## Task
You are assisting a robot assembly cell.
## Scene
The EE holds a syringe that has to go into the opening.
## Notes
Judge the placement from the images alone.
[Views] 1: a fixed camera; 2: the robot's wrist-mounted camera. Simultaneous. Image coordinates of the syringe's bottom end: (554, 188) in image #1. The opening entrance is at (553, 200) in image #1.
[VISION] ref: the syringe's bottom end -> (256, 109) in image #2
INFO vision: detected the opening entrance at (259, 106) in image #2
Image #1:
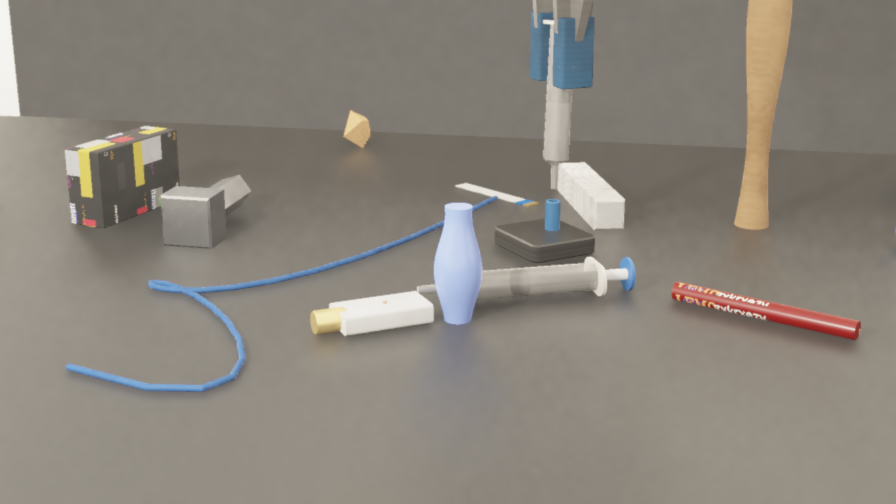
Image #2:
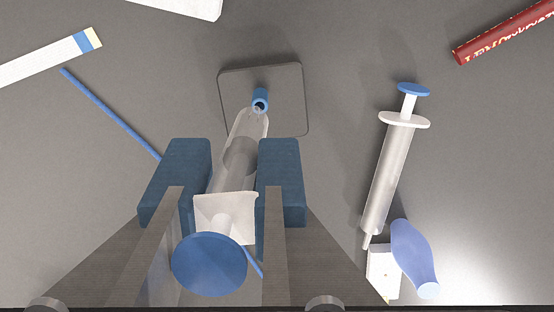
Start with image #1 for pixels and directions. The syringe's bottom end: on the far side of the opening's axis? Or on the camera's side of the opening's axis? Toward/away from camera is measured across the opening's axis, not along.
Far side
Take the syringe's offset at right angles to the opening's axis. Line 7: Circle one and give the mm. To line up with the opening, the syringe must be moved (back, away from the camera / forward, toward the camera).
Forward, toward the camera, 1.5 mm
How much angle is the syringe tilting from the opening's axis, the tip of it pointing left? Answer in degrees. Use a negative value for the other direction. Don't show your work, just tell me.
+1
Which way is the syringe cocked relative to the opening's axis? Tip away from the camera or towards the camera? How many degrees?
Towards, 4°
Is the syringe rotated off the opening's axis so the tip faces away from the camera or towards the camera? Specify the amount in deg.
Towards, 4°
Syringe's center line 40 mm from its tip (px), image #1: (558, 105)
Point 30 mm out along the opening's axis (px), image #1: (555, 139)
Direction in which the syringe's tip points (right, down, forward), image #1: [-0.03, 0.97, 0.23]
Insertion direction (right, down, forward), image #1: [-0.01, 0.95, 0.30]
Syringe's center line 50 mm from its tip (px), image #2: (239, 163)
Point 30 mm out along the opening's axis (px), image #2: (257, 137)
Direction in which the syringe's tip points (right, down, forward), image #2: [0.05, -0.42, 0.91]
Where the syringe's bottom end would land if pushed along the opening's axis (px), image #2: (256, 104)
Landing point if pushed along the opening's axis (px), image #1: (553, 200)
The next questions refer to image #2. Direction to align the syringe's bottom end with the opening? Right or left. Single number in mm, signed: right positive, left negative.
+1.3
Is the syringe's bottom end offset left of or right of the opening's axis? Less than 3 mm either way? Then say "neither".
neither
